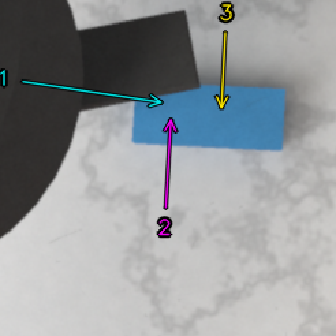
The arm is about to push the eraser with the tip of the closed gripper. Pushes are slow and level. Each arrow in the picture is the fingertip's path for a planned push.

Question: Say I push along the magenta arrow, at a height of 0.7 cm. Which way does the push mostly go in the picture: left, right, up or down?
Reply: up

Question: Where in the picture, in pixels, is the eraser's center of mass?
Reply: (209, 116)

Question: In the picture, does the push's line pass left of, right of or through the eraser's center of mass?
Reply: Left of it

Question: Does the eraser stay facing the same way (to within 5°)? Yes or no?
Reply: No
